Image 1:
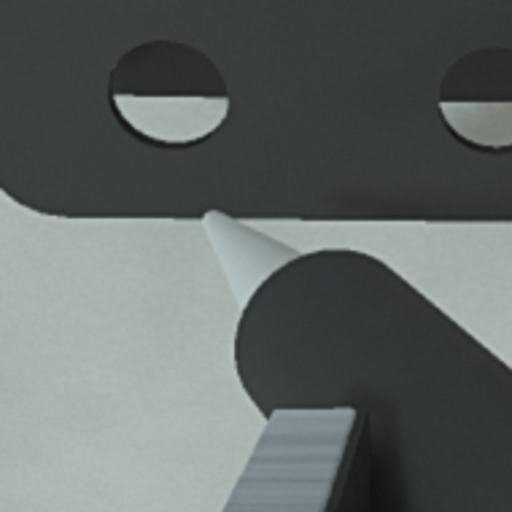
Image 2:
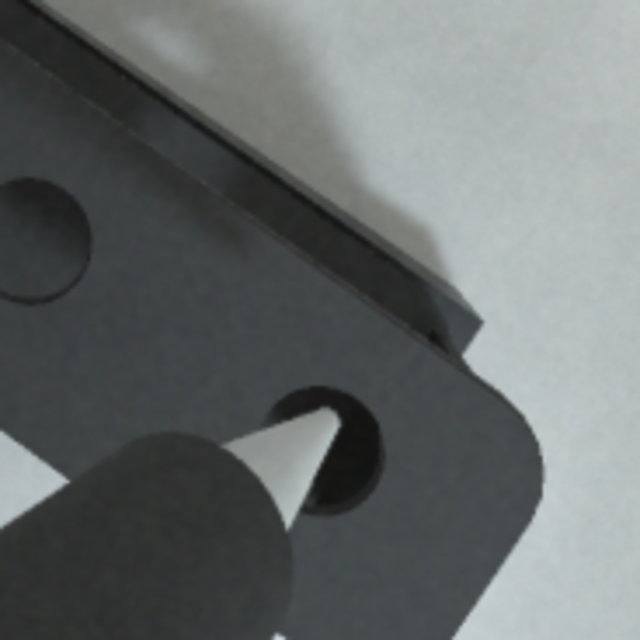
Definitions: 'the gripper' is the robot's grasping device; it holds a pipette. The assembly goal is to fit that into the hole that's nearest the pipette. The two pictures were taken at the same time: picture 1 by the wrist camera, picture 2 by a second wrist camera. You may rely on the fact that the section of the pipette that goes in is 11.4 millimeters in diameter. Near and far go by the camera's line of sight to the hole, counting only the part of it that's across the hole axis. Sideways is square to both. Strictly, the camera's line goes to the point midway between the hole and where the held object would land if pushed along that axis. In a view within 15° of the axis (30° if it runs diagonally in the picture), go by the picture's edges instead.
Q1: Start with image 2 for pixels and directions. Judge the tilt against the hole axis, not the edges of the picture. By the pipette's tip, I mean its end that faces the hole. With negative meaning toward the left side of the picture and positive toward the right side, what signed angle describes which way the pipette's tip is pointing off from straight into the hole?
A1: +20°

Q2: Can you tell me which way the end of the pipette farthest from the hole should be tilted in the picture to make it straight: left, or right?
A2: Right

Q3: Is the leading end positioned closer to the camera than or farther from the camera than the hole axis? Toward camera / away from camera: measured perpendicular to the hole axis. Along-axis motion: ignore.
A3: Closer

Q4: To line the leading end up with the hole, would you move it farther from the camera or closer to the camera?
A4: Farther

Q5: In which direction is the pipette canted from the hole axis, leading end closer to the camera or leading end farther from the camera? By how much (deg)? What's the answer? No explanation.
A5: Farther, 16 degrees
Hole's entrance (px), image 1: [168, 96]
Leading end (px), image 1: [213, 220]
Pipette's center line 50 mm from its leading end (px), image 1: [359, 372]
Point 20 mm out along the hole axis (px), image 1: [133, 164]
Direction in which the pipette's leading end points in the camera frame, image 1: [-0.47, -0.22, 0.85]
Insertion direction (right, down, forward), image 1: [-0.08, -0.39, 0.92]
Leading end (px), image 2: [327, 421]
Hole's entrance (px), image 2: [321, 451]
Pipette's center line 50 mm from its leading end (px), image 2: [142, 588]
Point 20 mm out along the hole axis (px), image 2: [356, 534]
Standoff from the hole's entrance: 19.1 mm
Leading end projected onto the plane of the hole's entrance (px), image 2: [296, 354]
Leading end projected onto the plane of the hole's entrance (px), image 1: [239, 151]

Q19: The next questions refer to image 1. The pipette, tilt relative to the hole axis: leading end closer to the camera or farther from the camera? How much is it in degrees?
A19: Farther, 18 degrees
